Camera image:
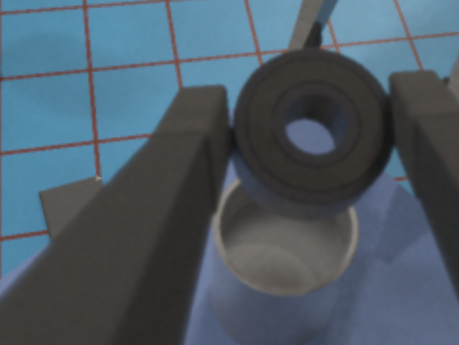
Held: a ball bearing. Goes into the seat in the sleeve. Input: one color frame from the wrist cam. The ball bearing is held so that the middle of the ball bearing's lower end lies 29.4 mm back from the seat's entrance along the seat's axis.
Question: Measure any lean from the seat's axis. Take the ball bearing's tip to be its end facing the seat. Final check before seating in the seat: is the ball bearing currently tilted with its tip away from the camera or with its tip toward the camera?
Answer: It is tilted with its tip 15° away from the camera.

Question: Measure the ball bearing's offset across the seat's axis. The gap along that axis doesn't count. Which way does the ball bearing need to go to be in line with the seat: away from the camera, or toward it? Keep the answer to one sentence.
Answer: It needs to go toward the camera.

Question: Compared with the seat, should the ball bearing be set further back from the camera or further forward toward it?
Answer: Further forward

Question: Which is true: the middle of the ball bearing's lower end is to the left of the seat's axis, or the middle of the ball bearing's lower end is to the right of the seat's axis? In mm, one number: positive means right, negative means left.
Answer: 0.6

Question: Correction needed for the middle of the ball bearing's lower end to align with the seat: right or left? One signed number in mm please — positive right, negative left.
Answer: -0.6

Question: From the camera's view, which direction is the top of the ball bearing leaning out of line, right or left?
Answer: Right

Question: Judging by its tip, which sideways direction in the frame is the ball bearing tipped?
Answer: Left

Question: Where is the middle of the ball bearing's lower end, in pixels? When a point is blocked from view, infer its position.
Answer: (305, 147)

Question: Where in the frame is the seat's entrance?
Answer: (286, 224)

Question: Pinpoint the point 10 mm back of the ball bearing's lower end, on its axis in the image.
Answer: (312, 131)

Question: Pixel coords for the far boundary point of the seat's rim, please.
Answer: (298, 168)

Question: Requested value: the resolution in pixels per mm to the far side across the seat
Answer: 4.0

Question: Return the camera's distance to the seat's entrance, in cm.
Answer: 17.1 cm

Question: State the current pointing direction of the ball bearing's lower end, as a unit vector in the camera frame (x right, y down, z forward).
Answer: [-0.16, 0.33, 0.93]

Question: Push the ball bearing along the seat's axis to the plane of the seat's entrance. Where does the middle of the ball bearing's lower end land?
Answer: (291, 214)
